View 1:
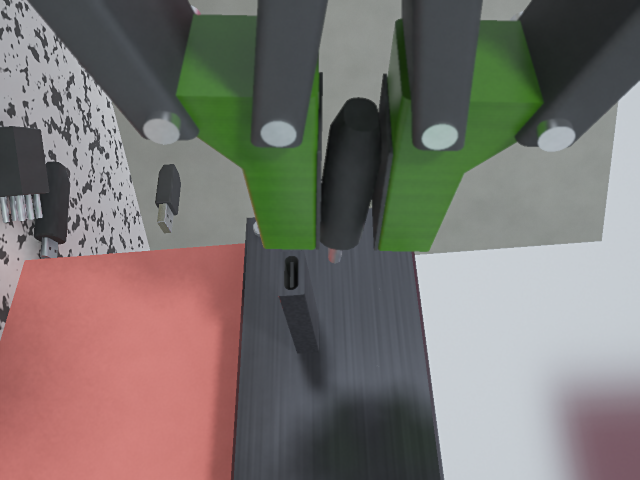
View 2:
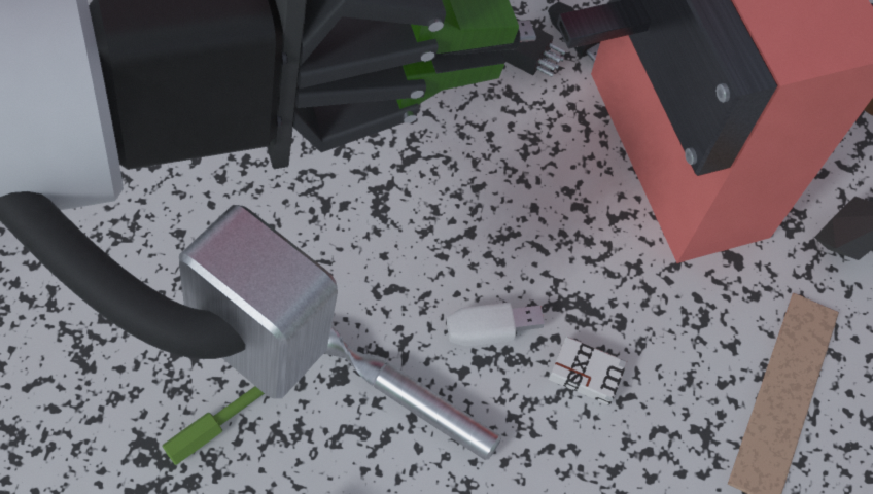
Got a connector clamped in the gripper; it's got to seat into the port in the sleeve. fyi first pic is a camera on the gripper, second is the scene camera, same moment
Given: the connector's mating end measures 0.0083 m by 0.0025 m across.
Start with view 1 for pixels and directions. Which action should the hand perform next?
Swing the connector's back end 12 degrees left, pivoting on its leading end. Shift the connector 10 mm left and 6 mm to the far side. Then slide it straight in.
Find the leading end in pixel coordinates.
[334, 246]
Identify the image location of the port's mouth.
[291, 272]
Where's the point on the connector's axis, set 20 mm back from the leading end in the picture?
[347, 179]
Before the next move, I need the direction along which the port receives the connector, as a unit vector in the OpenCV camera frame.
[0.10, 0.57, 0.82]
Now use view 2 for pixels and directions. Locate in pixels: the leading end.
[532, 30]
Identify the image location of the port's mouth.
[564, 31]
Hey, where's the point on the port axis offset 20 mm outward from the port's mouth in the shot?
[510, 43]
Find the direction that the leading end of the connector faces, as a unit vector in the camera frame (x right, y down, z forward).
[0.93, -0.14, 0.35]
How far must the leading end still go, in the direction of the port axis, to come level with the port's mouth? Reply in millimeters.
15 mm
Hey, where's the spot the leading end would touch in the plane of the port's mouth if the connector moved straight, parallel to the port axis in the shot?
[573, 20]
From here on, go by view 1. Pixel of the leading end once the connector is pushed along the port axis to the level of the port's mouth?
[340, 284]
